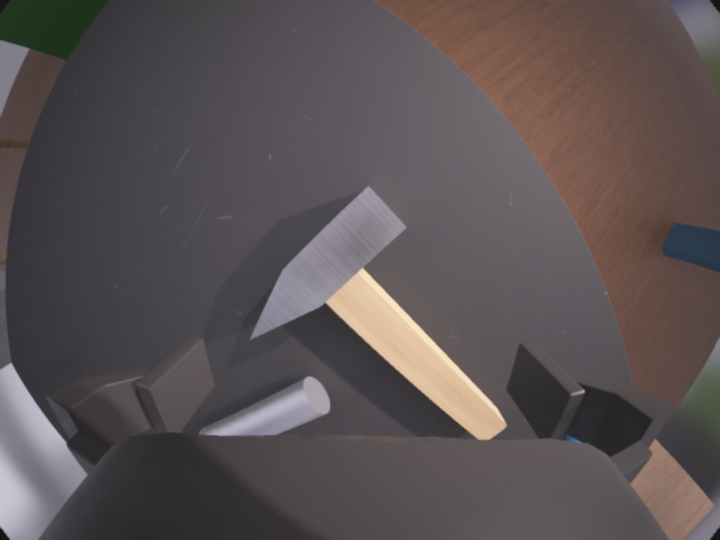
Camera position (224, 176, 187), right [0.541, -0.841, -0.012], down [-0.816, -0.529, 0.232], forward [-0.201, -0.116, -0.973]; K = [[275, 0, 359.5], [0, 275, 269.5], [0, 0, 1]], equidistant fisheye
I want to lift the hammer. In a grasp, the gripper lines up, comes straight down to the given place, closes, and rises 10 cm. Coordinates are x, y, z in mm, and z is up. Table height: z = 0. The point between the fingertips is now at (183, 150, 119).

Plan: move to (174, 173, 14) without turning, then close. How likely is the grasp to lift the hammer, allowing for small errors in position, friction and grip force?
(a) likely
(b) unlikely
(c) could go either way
c

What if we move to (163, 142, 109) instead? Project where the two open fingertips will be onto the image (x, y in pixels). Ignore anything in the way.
(226, 393) and (480, 399)

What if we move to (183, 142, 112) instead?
(236, 366) and (516, 366)

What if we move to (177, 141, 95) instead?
(251, 354) and (491, 356)

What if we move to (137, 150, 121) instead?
(183, 432) and (427, 457)

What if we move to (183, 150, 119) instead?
(211, 364) and (512, 368)

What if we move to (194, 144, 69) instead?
(278, 298) and (486, 299)

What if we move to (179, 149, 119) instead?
(208, 372) and (505, 378)

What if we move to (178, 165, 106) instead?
(191, 330) and (460, 341)
